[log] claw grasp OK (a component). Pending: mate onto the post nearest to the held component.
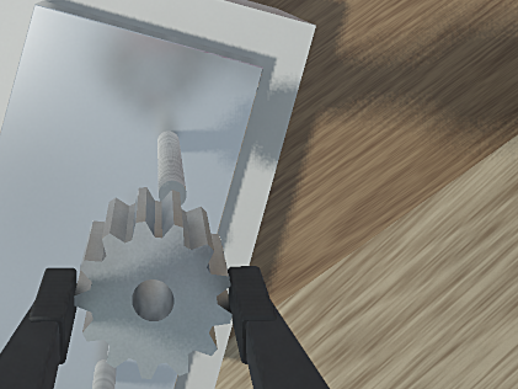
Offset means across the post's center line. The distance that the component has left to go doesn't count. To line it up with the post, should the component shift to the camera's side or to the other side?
the camera's side
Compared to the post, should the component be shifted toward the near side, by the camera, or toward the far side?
Toward the near side, 1.0 mm.
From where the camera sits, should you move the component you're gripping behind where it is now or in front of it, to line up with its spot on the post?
In front
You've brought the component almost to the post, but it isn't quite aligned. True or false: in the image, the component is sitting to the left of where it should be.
True
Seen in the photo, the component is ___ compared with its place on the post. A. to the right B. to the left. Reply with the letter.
B
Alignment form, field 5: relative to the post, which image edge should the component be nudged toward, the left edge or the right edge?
Right edge
